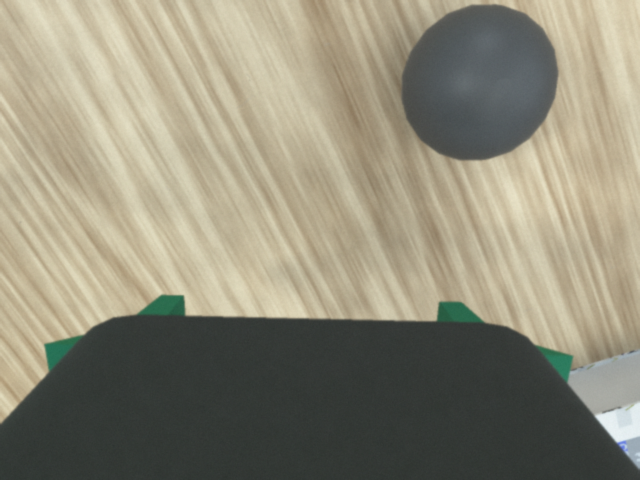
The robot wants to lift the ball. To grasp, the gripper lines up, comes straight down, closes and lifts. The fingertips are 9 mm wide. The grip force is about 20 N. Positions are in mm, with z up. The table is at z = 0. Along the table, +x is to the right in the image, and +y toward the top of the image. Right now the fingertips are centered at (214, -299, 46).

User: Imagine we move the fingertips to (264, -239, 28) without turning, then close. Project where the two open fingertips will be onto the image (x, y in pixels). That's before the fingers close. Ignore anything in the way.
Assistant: (344, 110) and (597, 117)

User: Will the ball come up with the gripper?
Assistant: Yes

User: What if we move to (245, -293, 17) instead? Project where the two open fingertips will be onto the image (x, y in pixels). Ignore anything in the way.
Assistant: (290, 259) and (504, 264)

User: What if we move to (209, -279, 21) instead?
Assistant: (186, 227) and (411, 232)

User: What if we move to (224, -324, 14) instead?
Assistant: (238, 329) and (438, 334)

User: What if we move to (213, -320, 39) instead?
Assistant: (195, 355) and (427, 361)

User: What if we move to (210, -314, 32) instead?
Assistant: (188, 330) and (414, 335)

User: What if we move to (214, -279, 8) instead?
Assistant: (207, 217) and (417, 222)

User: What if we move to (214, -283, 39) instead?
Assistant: (186, 254) and (436, 260)
